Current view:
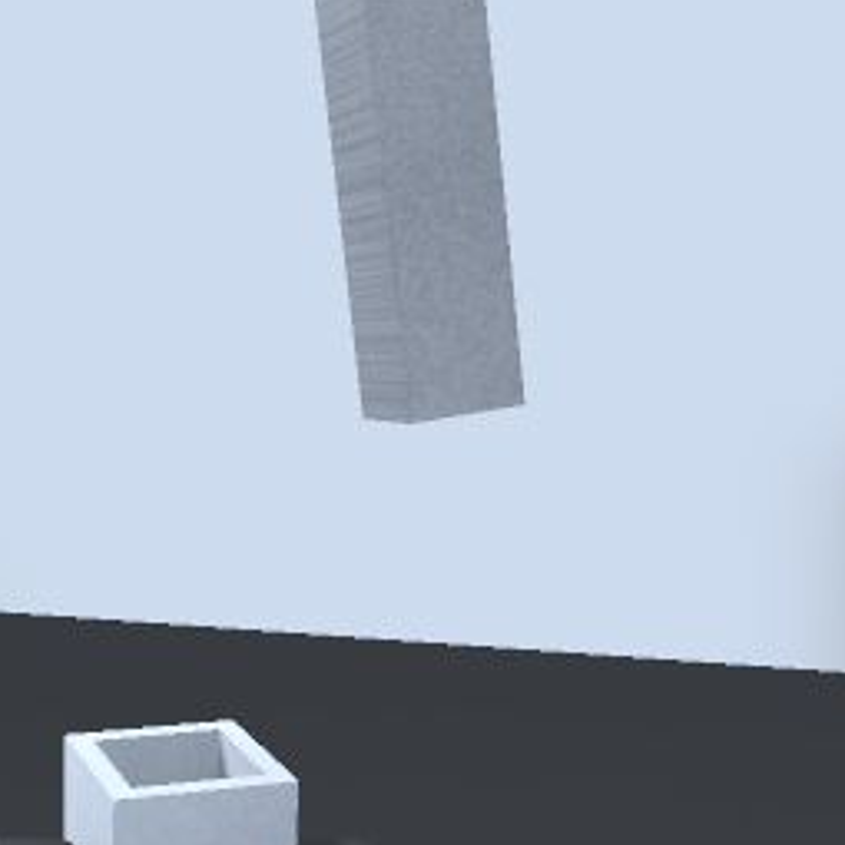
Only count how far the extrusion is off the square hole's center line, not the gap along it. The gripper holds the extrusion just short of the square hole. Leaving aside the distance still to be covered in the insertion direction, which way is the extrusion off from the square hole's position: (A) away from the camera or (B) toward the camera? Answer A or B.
A
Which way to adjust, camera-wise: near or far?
Near.
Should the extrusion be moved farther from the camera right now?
No
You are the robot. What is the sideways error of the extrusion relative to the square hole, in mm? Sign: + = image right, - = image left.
+19.7 mm
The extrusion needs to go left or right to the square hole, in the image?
Left
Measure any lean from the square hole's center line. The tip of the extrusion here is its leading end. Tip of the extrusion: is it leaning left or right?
Right.
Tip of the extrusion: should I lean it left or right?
Left.
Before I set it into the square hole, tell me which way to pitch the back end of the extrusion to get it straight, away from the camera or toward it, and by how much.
Toward the camera by 2.3°
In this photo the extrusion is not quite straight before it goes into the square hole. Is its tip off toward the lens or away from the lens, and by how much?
Toward the lens, 2.3°
